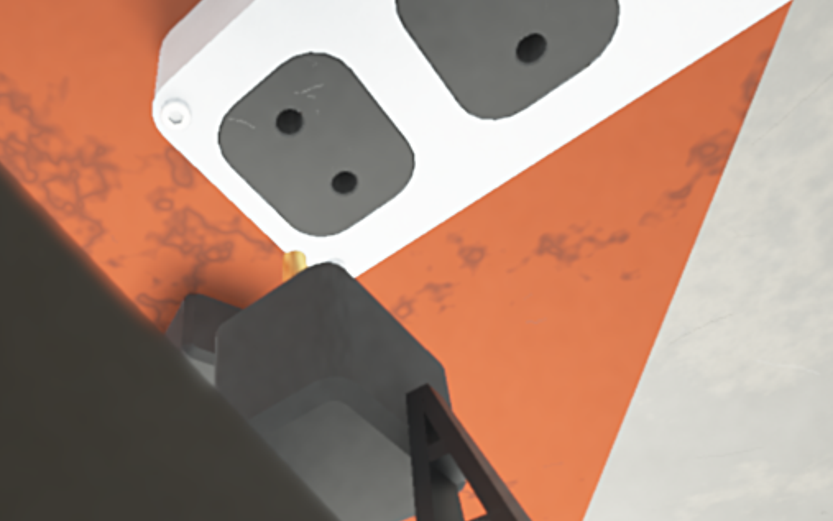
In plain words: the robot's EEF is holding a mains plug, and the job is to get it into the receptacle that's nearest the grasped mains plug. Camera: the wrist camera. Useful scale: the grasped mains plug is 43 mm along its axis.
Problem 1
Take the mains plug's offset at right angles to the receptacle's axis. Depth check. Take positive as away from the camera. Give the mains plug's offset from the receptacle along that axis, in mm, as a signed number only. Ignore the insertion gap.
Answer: +1
